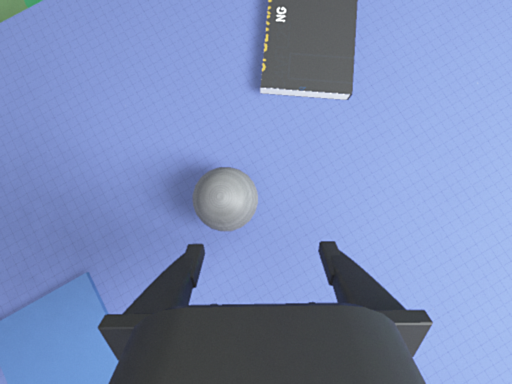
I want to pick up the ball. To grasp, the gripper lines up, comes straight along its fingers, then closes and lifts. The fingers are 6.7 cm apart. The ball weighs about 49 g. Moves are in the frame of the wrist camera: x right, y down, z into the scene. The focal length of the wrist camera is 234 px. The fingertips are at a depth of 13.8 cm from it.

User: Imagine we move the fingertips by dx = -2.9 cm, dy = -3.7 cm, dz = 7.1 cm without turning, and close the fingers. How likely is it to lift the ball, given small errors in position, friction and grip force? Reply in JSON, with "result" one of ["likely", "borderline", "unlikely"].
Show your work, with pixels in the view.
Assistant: Open fingertips: (189, 188) and (264, 186)
Their height above the table: 1.4 cm
Way in: clear.
The fingers overlap it by 4.4 cm from their tips.
Width at the pads: 5.3 cm
Once gripped, the pads press on it head-on.
Weight: about 49 g
Center of mass: (225, 198)
The pads can hold that.
Answer: {"result": "likely"}

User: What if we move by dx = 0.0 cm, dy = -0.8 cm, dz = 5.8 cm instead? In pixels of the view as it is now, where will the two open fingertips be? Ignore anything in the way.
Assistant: (219, 222) and (299, 220)

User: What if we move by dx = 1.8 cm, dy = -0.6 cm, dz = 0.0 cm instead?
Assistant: (234, 237) and (348, 235)
